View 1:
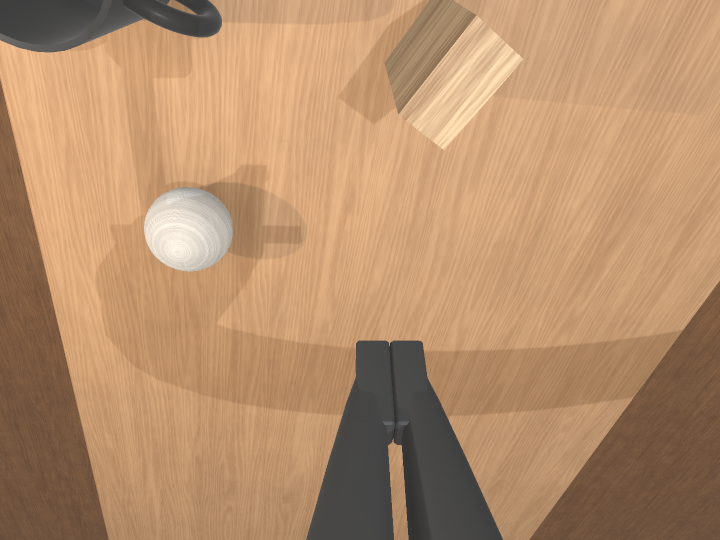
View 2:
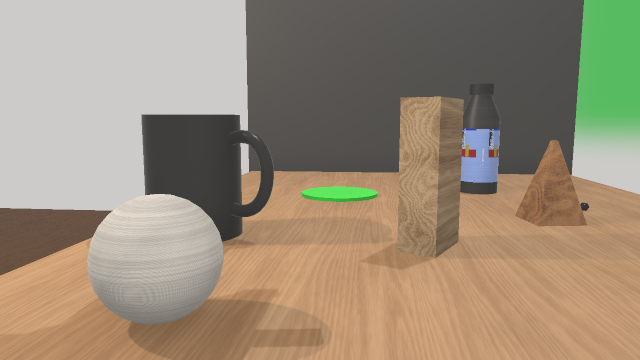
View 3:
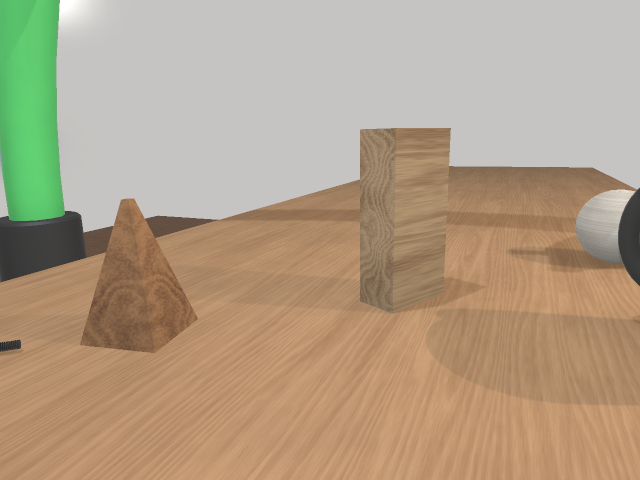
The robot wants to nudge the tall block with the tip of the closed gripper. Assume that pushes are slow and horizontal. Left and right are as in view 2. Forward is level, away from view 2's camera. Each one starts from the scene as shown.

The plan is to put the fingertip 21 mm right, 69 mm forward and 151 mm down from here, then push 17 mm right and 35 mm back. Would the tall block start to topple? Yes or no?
Yes

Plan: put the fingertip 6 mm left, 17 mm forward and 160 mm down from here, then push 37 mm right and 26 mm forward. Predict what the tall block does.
It starts to tip over.
